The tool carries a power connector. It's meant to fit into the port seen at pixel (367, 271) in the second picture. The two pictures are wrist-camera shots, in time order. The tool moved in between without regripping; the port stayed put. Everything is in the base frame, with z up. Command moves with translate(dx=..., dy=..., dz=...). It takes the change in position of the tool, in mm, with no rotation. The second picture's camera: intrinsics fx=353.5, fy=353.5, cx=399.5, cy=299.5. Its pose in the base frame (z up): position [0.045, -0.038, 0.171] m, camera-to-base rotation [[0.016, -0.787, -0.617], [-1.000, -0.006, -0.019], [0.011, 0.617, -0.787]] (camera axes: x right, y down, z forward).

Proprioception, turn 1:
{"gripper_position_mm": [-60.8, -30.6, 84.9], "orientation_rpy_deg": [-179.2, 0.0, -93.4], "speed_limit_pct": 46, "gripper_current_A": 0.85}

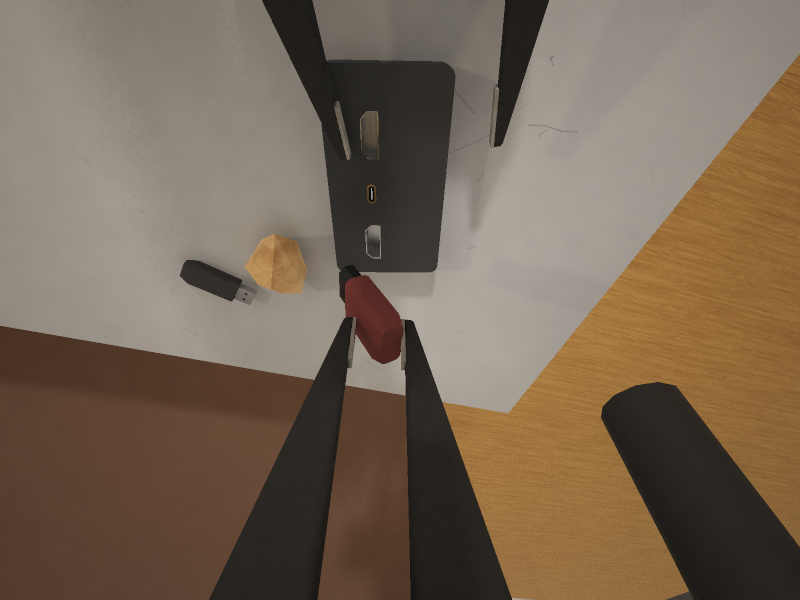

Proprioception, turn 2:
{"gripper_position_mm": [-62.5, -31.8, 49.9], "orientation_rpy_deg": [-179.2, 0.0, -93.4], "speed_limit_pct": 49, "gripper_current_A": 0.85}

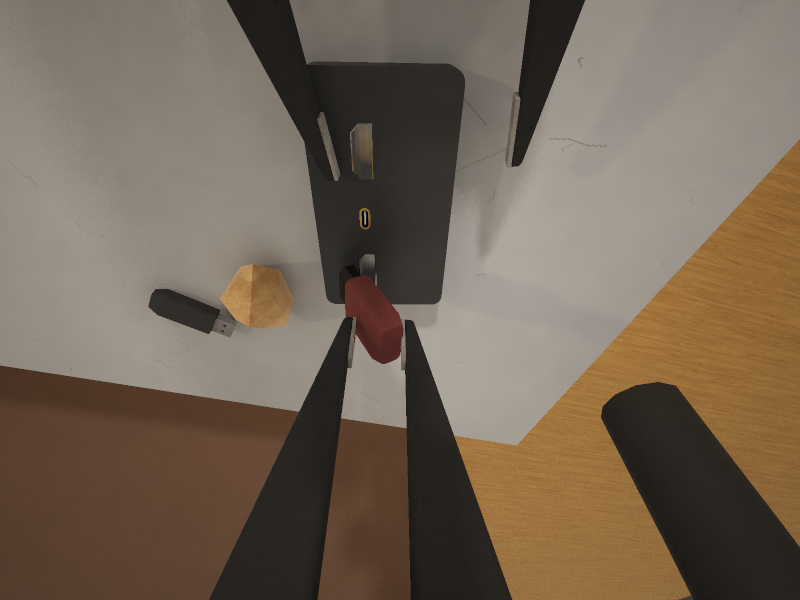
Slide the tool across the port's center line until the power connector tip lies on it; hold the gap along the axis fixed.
translate(dx=2.1, dy=-10.7, dz=0.0)
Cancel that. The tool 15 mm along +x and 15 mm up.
translate(dx=15.0, dy=0.0, dz=15.0)
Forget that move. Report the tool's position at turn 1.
[-60.8, -30.6, 84.9]
